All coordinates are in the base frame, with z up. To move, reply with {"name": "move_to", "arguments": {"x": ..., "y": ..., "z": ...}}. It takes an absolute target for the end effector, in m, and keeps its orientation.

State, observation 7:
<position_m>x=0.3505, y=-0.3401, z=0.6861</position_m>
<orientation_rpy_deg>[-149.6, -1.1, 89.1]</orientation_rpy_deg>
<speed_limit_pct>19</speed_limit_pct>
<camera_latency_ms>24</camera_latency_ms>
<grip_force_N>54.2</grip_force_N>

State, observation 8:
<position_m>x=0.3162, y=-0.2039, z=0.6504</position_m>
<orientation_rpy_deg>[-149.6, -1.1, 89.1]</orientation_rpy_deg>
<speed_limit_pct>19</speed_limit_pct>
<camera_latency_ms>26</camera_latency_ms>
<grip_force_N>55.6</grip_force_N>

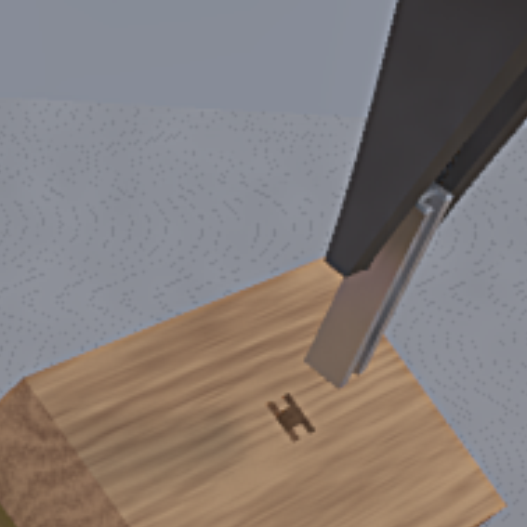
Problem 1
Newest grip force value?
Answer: 55.6 N
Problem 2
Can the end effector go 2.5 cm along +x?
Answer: {"name": "move_to", "arguments": {"x": 0.3412, "y": -0.2039, "z": 0.6504}}
